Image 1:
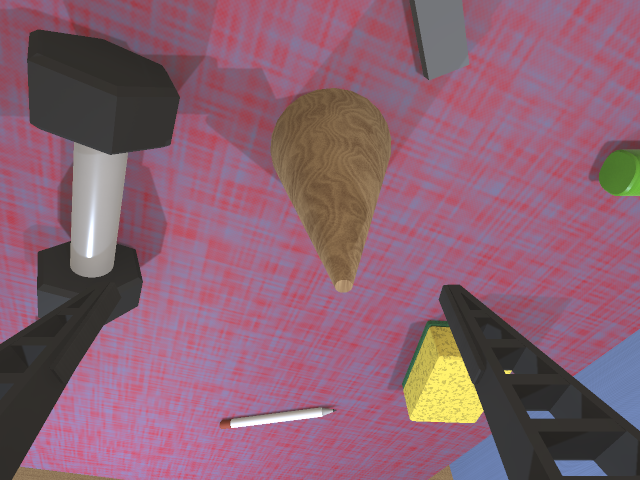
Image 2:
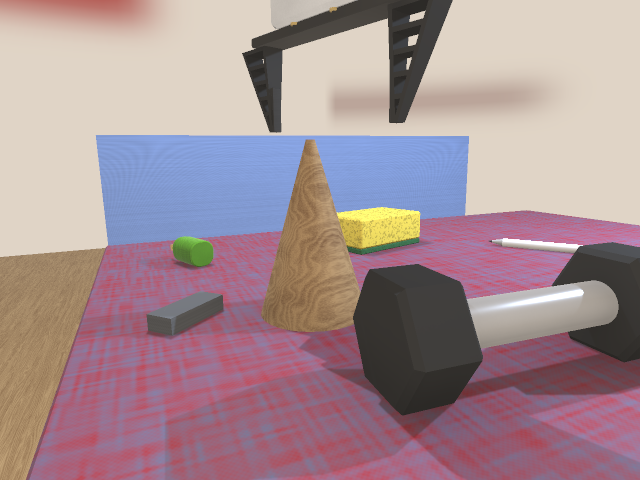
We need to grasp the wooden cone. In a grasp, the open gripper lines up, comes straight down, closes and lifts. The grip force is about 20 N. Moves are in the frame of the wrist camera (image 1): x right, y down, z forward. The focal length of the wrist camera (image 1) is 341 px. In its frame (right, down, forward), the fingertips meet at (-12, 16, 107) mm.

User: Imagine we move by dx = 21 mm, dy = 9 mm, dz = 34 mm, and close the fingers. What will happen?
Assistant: The fingers miss it, and close on air.

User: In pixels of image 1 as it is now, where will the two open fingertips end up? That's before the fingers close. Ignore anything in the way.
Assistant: (218, 299) and (462, 300)

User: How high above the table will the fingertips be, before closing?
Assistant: 103 mm

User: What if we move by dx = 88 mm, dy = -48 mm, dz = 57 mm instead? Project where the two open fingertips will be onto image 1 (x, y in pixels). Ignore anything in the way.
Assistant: (373, 172) and (580, 175)

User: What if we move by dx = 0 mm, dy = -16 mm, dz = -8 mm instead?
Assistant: (102, 239) and (449, 243)

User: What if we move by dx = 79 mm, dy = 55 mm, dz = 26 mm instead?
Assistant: (361, 422) and (616, 421)

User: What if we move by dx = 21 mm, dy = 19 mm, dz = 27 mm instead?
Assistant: (213, 328) and (469, 329)

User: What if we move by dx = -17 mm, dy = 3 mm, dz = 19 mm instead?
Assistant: (104, 288) and (377, 290)

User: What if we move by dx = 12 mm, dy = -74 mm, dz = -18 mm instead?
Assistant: (123, 13) and (507, 22)

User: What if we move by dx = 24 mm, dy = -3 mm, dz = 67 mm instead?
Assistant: (243, 264) and (441, 265)

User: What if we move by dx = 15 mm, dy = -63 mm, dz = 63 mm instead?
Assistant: (223, 145) and (426, 148)
